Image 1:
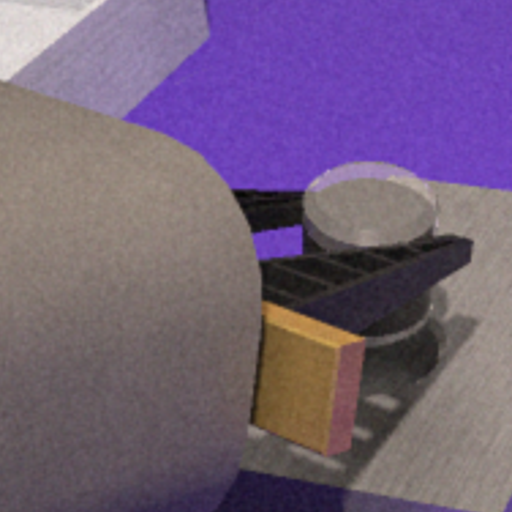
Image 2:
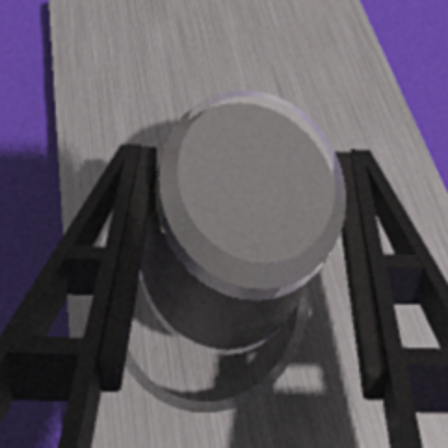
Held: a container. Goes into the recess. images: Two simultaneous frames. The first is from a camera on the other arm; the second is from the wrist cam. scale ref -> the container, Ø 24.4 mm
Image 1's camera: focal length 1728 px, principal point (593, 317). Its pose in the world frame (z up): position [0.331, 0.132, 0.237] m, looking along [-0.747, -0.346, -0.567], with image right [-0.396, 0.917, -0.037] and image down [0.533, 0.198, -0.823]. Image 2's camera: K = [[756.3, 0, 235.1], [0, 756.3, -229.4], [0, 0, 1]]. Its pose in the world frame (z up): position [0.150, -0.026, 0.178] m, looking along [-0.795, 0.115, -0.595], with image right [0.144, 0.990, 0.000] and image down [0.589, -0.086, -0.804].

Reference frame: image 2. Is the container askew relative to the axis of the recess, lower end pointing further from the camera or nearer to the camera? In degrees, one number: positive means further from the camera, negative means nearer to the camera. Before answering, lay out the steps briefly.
Lower end at (218, 258)
20 mm back along its center line: (245, 198)
If it were straight, that would be at (216, 195)
The difference has a component of 3.9 px nearer to the camera
At about 7.9 px/mm, that's 3.9 / 7.9 = 0.5 mm
Its tail end leans asin(0.5 / 20) = 1° that way, so its lower end points further from the camera
So: 1
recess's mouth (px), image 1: (365, 347)
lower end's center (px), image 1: (366, 309)
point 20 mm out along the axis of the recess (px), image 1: (353, 260)
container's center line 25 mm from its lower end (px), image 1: (371, 205)
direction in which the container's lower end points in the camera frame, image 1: [-0.12, 0.75, 0.65]
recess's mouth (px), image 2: (208, 284)
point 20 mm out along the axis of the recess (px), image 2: (205, 226)
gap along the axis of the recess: 9.4 mm
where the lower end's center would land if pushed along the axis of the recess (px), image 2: (219, 284)
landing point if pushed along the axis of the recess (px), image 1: (371, 350)
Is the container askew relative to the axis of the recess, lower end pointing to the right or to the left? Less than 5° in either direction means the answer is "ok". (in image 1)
left
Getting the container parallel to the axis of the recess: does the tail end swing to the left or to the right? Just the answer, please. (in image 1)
left
